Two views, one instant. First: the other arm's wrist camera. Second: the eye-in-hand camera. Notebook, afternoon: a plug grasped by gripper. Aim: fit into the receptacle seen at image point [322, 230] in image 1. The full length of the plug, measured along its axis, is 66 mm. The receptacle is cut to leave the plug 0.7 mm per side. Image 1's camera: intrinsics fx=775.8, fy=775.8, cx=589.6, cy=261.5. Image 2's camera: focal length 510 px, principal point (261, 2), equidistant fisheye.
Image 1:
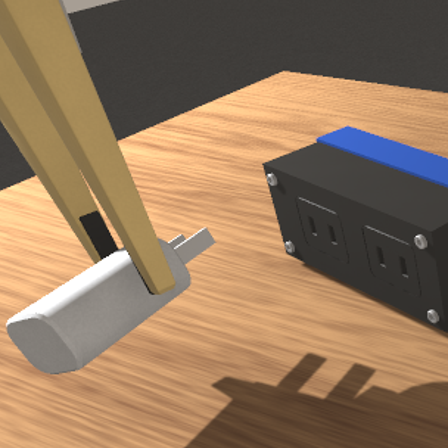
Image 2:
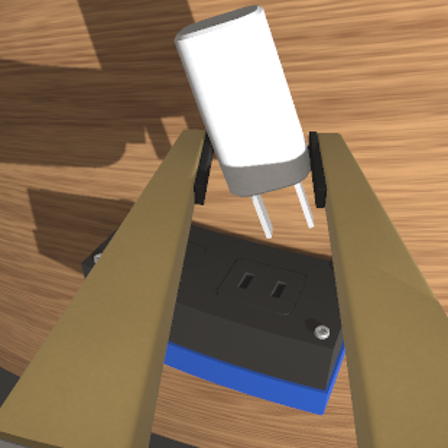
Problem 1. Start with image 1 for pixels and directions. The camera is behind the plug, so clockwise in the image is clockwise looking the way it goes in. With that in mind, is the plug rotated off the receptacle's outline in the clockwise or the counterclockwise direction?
It's rotated off in the counterclockwise direction.
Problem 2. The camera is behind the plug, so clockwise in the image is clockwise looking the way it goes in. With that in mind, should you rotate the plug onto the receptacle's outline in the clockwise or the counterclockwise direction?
Rotate it in the clockwise direction.
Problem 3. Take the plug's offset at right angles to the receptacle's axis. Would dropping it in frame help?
Yes
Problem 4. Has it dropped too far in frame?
No
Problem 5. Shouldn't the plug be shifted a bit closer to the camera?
Yes
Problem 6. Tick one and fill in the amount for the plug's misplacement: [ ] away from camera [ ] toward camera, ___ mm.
Away from camera, 5 mm
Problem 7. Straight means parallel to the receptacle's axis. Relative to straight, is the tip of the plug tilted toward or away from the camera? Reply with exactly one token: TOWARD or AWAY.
AWAY
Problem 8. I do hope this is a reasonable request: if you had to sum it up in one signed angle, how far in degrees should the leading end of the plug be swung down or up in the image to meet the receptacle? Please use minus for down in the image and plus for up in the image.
-10°
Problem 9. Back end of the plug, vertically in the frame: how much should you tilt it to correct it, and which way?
10°, up
